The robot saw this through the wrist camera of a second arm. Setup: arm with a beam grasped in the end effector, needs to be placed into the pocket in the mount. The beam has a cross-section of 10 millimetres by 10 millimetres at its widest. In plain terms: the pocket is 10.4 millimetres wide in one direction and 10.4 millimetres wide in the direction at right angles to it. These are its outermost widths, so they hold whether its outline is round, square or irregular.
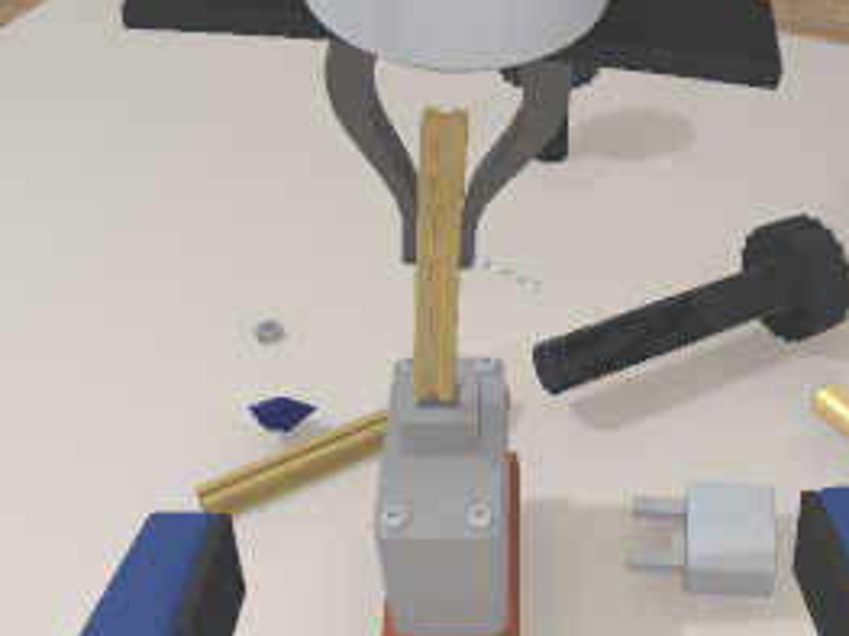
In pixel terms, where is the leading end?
[434, 387]
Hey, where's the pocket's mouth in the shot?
[439, 393]
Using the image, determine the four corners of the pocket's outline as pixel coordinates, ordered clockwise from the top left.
[421, 380], [459, 379], [457, 406], [418, 406]
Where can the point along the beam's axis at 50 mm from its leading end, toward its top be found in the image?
[440, 215]
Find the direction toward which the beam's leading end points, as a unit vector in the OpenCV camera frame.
[-0.10, 0.82, 0.57]
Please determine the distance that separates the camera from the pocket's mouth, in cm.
29.2 cm
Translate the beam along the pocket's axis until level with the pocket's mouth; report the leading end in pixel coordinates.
[437, 413]
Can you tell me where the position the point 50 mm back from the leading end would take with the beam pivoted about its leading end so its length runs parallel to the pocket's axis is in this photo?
[418, 225]
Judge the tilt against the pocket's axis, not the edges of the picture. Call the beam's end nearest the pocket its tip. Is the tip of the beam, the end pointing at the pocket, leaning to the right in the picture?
No
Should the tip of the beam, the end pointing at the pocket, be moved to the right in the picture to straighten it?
Yes
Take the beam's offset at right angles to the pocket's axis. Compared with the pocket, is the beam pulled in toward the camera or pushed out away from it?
Pulled in
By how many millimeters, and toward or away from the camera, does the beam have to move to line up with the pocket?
8 mm away from the camera.
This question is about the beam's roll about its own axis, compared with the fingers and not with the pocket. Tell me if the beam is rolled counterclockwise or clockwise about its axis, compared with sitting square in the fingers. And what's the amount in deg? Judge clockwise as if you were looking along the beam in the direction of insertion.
Can't tell exactly from this view: probably between 14.0° clockwise and 16.0° counterclockwise. A closer look or another angle would help.
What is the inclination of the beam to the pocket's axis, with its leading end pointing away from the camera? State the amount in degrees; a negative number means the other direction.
-4.6
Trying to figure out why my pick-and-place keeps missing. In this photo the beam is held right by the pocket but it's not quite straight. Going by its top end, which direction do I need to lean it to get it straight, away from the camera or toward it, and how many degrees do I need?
Toward the camera, 4.6°
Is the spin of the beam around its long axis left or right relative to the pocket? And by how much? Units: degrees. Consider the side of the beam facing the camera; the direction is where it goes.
Unclear from this view: somewhere between 12.0° left and 19.0° right. I'd look again from closer, or from another side.
